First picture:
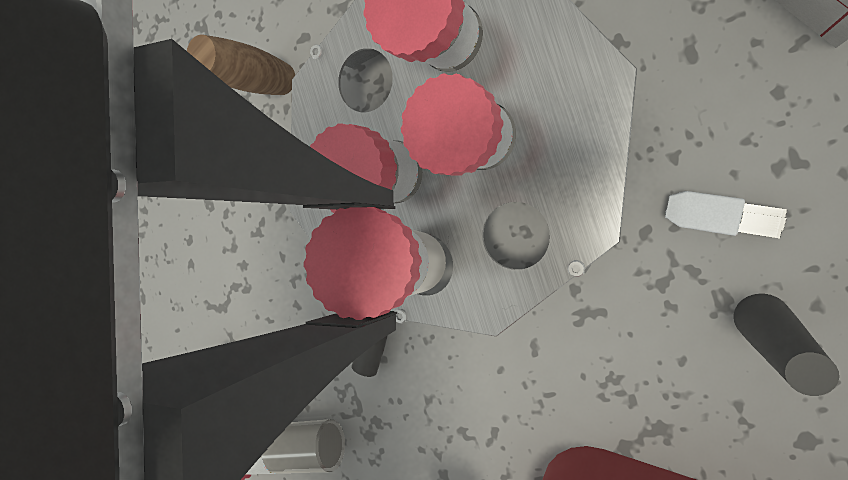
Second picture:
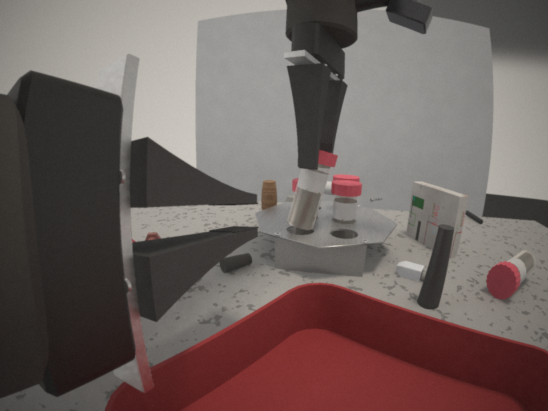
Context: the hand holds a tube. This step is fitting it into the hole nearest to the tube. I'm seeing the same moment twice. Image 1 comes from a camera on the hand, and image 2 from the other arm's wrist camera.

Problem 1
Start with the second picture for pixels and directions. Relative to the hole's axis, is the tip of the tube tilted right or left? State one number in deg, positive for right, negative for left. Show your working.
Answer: Tip at (299, 225)
50 mm back along its center line: (313, 178)
If it were straight, that would be at (301, 177)
The difference has a component of 11.9 px right
At about 1.01 px/mm, that's 11.9 / 1.01 = 11.8 mm
Its tail end leans asin(11.8 / 50) = 14° that way, so its tip points left
Final answer: -14
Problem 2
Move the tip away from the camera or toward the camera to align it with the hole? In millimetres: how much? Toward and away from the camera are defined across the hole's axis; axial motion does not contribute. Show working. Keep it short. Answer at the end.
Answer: The second picture: tip at (299, 225), hole at (300, 229)
The first picture: tip at (415, 262), hole at (423, 264)
Let g be the gap along the axis, d the offset away from the second picture's camera, and s the offset to the right in the second picture
s ≈ -1.0 mm
In the second picture it looks 4.7 mm out along the axis: 0.94 g + 0.34 d = 4.7
In the first picture it looks -2.2 mm across the axis (down is positive): -0.99 d - 0.1 s = -2.2
Solving: g = 4.2 mm, d = 2.3 mm
Final answer: Toward, 2.3 mm
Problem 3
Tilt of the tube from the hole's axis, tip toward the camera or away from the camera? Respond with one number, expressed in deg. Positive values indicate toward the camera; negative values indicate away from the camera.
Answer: +2
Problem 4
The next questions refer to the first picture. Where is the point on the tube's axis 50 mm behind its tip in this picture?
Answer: (384, 262)
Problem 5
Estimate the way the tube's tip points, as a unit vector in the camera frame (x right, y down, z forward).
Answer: [0.21, 0.04, 0.98]
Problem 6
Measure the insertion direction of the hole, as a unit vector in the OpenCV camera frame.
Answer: [0.40, -0.10, 0.91]
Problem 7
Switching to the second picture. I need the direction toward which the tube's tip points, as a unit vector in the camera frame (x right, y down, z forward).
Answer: [-0.25, 0.94, 0.24]
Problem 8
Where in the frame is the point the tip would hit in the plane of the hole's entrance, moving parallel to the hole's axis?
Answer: (299, 229)
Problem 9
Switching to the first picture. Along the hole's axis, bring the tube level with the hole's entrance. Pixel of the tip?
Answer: (419, 260)
